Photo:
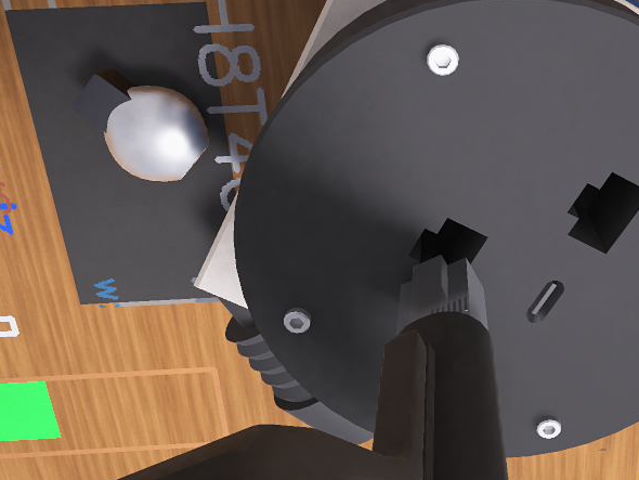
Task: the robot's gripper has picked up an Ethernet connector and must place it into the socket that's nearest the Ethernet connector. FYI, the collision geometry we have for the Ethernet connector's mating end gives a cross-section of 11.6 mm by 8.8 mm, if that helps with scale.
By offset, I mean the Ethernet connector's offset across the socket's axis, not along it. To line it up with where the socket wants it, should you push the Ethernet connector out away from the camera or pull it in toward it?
Pull in
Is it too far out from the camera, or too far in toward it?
Too far out from the camera, 5 mm.
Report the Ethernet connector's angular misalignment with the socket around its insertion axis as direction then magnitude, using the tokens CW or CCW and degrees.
CW 35.0
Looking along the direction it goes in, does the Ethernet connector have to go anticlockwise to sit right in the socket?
Yes
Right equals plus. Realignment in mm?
1 mm
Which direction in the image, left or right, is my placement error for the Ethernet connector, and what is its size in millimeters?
Left, 1 mm
